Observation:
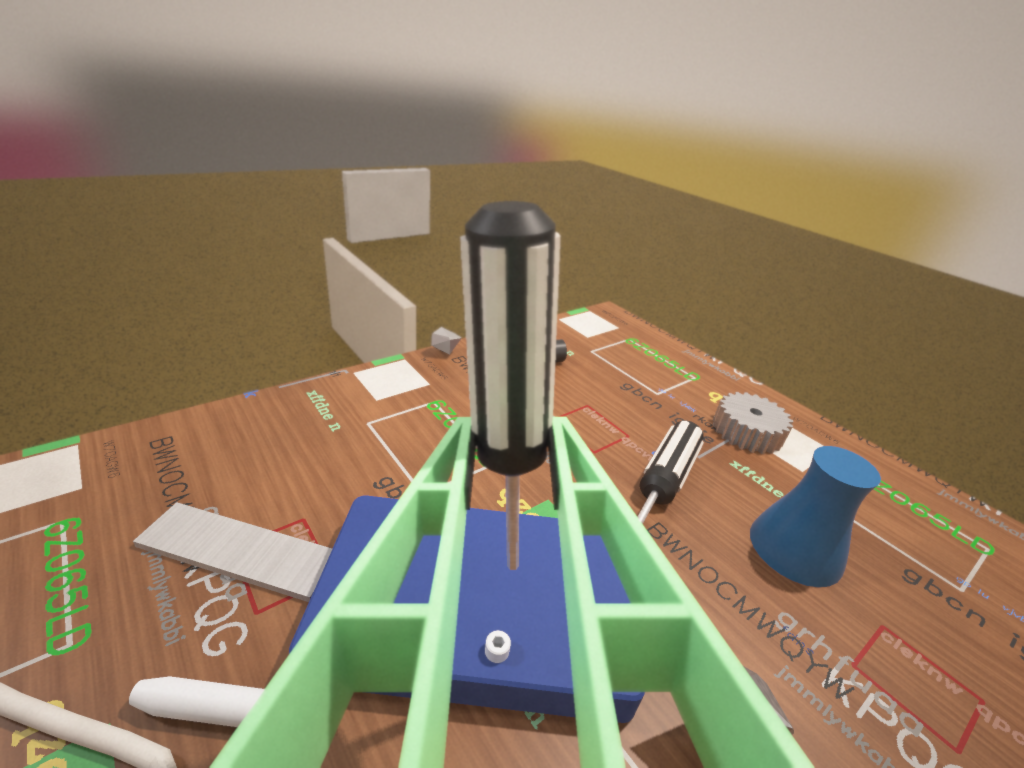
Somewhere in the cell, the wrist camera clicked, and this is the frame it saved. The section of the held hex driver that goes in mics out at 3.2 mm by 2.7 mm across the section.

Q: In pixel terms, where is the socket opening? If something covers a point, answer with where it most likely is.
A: (498, 641)

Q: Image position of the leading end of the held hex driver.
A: (513, 566)

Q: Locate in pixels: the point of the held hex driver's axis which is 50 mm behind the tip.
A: (511, 401)

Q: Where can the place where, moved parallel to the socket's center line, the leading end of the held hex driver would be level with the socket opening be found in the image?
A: (502, 635)

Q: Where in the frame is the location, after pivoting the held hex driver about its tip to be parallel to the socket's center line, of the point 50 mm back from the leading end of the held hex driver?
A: (537, 410)

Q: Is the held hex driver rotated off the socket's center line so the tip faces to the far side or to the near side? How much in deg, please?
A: near side, 2.3°

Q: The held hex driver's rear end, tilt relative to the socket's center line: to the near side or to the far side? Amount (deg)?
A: far side, 2.3°

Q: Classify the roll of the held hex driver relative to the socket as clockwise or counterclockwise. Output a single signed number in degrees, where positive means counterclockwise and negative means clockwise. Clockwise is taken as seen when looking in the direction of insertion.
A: 3.5

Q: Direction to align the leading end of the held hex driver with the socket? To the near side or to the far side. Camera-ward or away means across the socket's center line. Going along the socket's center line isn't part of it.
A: near side

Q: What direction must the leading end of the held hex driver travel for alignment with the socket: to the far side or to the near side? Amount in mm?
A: near side, 1.9 mm

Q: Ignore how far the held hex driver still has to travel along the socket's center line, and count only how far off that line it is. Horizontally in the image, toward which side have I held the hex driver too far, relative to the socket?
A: The right.

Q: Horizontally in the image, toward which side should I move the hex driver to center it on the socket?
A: The left.

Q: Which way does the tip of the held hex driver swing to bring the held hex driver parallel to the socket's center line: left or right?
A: left

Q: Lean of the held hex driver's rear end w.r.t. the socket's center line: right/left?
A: left

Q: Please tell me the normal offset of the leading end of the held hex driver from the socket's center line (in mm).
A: 2.1 mm
